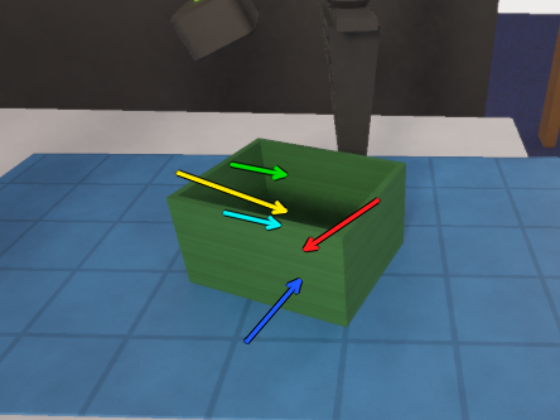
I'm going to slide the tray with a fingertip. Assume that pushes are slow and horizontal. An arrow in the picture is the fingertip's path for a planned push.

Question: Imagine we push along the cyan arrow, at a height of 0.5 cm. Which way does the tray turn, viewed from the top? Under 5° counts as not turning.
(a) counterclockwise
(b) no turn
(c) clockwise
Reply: c
